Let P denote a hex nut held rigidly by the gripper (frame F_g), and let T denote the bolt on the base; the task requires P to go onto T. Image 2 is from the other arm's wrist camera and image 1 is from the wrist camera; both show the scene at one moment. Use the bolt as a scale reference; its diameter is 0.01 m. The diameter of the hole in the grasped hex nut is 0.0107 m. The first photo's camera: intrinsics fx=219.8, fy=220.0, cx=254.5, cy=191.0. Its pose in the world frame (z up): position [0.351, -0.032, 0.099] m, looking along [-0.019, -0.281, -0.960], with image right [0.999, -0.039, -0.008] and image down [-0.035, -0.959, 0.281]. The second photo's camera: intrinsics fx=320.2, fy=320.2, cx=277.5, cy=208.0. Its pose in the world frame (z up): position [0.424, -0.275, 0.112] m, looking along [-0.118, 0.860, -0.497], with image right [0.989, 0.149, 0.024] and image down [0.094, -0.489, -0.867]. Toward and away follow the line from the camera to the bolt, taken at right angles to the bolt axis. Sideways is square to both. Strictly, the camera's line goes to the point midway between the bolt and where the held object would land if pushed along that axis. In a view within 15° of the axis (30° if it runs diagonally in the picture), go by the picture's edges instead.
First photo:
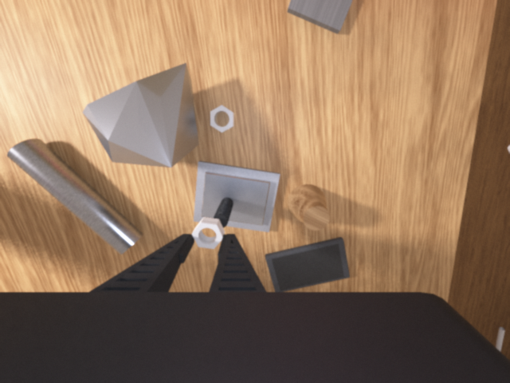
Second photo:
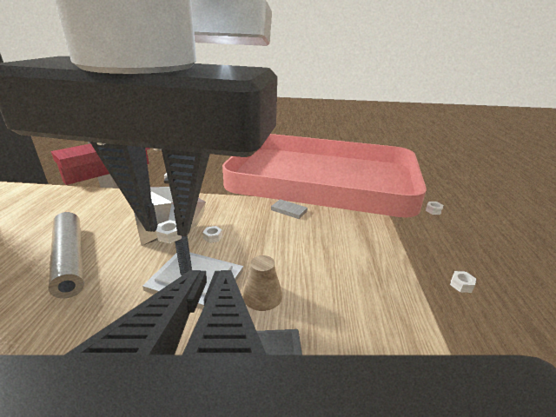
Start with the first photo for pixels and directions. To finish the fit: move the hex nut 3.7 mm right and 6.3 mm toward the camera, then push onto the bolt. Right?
Yes. It's already straight, so go ahead.
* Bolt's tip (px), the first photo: [220, 221]
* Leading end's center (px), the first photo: [210, 229]
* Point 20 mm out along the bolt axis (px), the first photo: [214, 237]
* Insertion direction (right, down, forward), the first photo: [0.01, -0.28, 0.96]
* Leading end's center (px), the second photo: [170, 236]
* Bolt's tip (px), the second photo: [180, 236]
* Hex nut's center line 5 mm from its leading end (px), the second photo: [169, 230]
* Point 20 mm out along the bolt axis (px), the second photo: [177, 213]
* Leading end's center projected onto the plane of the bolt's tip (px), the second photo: [170, 238]
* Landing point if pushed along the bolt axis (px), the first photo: [211, 227]
